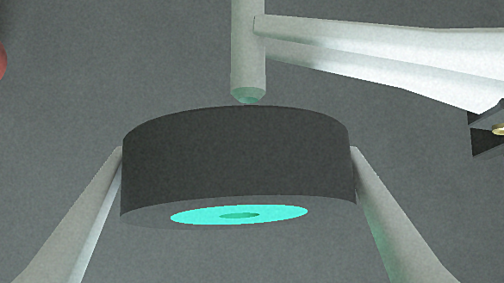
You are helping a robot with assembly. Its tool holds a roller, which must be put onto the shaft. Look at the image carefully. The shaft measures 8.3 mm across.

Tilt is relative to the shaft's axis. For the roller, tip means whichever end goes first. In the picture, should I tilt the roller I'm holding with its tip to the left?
No
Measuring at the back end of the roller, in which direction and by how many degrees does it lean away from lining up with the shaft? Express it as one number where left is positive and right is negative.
-3°
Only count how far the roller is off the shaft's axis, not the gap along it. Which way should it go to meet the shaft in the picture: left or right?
Right
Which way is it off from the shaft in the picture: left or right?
Left
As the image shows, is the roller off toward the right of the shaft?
No
